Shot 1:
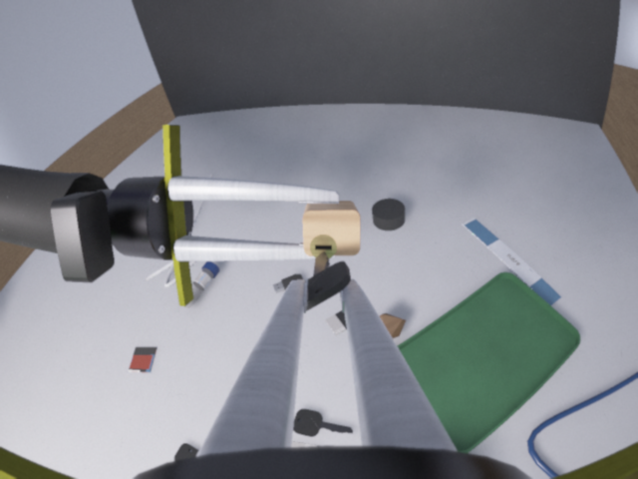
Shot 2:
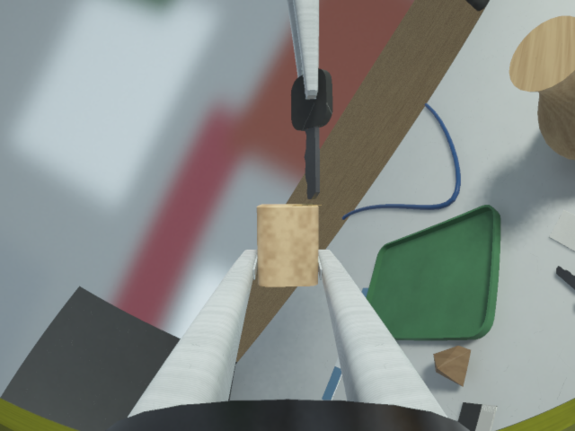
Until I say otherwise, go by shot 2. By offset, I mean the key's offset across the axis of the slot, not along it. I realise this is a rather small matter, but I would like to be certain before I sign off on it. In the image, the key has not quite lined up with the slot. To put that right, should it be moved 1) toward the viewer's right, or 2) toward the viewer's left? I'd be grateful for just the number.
2

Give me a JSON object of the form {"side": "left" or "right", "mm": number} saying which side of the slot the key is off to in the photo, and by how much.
{"side": "right", "mm": 3.0}
